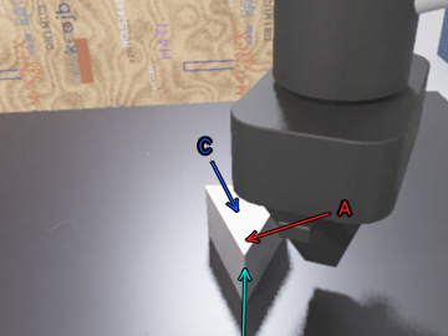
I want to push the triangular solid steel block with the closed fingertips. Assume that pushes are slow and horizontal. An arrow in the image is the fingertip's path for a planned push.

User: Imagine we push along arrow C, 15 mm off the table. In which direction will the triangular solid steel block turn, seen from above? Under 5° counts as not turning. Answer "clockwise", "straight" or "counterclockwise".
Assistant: straight
